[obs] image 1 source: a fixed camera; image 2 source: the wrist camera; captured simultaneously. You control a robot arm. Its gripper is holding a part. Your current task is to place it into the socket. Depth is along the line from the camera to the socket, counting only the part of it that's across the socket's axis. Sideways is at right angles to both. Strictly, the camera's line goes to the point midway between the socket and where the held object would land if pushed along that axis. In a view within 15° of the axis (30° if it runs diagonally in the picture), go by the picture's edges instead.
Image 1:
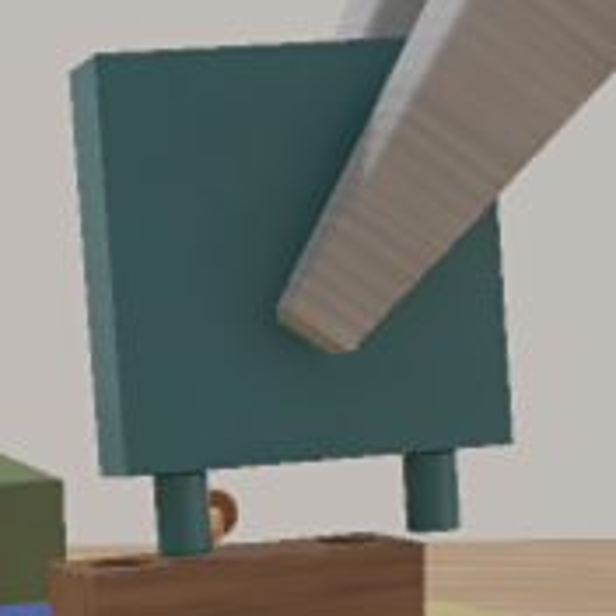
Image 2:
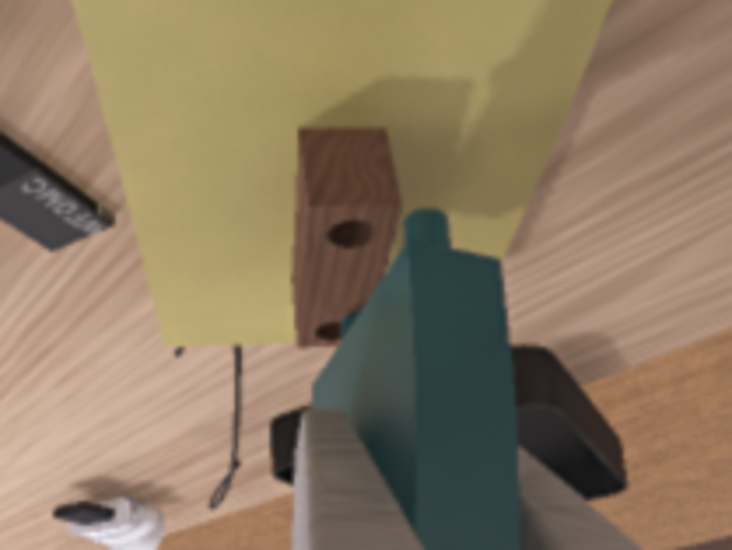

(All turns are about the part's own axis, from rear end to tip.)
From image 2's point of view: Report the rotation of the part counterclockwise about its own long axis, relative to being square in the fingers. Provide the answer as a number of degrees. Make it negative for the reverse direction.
0

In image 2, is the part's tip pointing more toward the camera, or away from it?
Away
